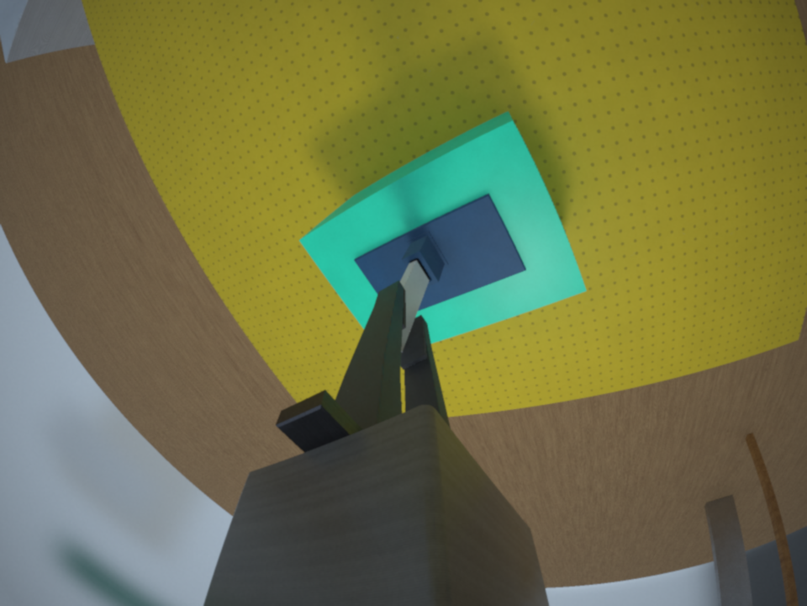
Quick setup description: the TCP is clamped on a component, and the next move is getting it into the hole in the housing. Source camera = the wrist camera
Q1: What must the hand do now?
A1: It's lined up and straight, so guide it straight in.
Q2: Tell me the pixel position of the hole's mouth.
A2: (420, 271)
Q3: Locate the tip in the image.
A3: (419, 272)
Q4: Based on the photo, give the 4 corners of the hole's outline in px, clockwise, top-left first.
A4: (409, 262), (417, 258), (431, 279), (422, 283)
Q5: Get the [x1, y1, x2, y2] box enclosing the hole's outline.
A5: [409, 258, 431, 283]
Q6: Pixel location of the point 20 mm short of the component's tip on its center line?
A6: (412, 288)
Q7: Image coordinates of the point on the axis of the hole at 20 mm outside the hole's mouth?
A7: (413, 286)
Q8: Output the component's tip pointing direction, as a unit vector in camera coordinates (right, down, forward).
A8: [0.25, -0.55, 0.80]
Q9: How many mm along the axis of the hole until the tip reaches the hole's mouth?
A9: 1.6 mm
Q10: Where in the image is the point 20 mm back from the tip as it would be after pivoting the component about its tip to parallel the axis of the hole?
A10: (412, 287)
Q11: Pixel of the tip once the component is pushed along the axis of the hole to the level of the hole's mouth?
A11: (419, 271)
